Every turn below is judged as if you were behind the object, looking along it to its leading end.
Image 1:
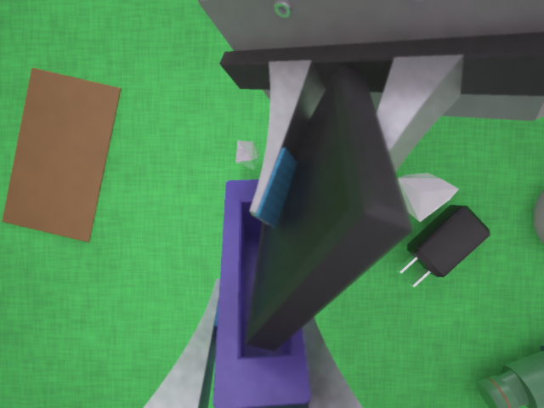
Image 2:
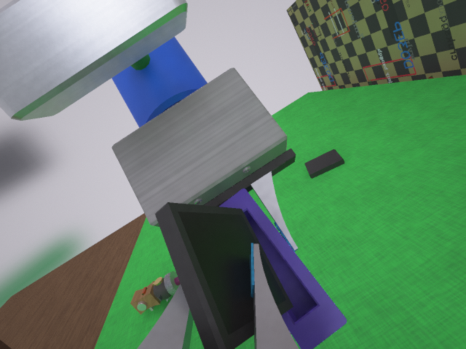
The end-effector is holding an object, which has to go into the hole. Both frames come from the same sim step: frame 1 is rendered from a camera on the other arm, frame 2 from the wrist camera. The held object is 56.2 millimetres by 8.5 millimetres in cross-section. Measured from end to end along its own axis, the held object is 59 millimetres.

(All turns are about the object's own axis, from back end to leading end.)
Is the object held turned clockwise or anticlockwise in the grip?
Anticlockwise

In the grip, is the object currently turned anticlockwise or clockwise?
Anticlockwise

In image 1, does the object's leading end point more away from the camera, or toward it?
Away
